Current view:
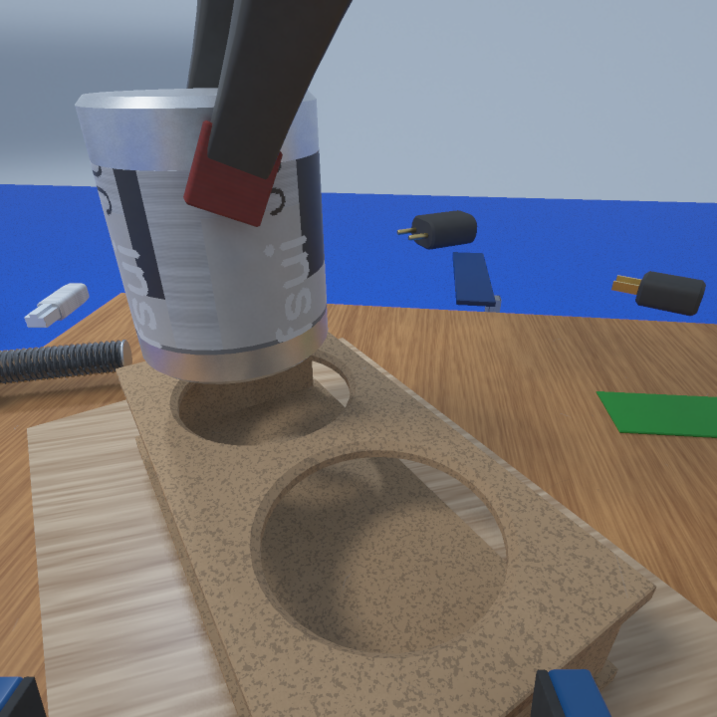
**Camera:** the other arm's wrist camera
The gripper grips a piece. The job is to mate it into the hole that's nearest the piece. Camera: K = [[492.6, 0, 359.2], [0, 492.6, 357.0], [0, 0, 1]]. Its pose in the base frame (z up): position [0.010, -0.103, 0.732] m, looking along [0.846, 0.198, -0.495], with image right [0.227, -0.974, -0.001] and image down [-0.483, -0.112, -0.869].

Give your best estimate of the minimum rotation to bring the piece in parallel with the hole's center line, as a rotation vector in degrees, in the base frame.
[0, 1, 0]
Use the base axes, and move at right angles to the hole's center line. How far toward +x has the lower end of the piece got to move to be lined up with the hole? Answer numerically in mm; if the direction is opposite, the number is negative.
4.0
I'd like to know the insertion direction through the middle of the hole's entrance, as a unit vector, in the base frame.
[0.00, 0.00, -1.00]
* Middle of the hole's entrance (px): [265, 386]
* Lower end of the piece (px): [238, 338]
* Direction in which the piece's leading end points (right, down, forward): [0.01, 0.86, 0.51]
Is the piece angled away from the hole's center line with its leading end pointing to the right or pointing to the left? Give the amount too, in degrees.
0.8° right
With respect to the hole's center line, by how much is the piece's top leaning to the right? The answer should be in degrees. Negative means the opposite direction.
-0.8
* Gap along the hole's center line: 20.1 mm
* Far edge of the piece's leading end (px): [235, 305]
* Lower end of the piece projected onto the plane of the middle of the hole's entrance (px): [245, 391]
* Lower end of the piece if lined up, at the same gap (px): [259, 334]
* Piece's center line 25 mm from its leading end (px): [226, 262]
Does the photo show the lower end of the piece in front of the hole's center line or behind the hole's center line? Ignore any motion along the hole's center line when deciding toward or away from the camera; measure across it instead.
In front
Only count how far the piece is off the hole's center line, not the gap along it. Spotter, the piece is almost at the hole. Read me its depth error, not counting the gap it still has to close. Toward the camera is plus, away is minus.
+1.1 mm
